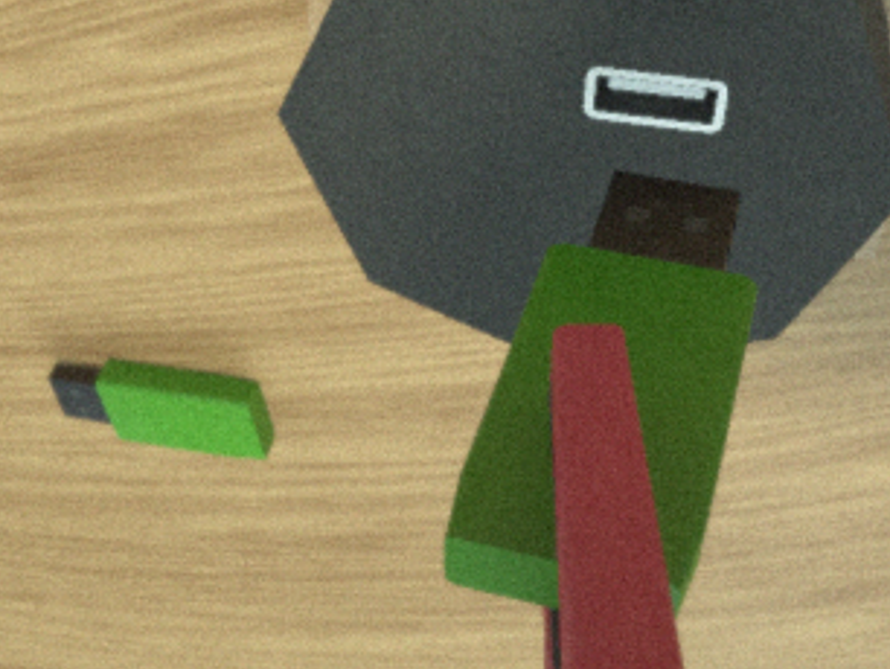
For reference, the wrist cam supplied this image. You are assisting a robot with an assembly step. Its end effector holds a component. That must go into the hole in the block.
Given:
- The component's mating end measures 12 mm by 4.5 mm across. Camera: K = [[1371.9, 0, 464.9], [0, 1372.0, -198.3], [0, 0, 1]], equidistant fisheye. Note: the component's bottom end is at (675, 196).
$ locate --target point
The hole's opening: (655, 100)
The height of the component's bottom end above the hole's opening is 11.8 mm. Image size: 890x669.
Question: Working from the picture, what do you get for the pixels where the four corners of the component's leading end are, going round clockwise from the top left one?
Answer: (614, 167), (741, 189), (736, 224), (611, 203)

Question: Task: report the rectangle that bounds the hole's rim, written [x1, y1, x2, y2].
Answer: [592, 73, 719, 125]

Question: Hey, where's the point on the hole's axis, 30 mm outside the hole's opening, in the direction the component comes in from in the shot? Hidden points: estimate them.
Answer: (624, 321)

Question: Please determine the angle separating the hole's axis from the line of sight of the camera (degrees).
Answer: 38°

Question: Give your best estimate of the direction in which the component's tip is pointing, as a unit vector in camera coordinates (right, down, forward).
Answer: [0.30, -0.43, 0.85]

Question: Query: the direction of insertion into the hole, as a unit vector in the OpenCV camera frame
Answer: [0.19, -0.43, 0.88]

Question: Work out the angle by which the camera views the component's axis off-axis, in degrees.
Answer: 43°

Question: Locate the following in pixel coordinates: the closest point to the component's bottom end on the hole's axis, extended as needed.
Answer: (644, 178)

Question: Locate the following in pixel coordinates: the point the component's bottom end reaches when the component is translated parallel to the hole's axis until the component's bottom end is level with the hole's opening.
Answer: (683, 117)

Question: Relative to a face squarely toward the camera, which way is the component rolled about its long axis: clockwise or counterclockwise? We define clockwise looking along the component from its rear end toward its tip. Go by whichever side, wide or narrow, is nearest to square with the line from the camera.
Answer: Counterclockwise

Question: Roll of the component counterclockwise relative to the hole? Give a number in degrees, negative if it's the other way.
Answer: 2

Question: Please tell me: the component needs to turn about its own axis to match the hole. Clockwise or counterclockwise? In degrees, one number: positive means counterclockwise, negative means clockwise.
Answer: -2

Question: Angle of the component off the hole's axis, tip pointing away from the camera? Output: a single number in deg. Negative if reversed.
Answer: 0

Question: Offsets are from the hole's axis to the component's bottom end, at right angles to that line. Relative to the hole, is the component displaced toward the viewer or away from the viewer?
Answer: Away from the viewer

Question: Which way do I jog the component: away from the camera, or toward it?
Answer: toward

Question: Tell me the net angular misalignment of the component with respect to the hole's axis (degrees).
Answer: 6°
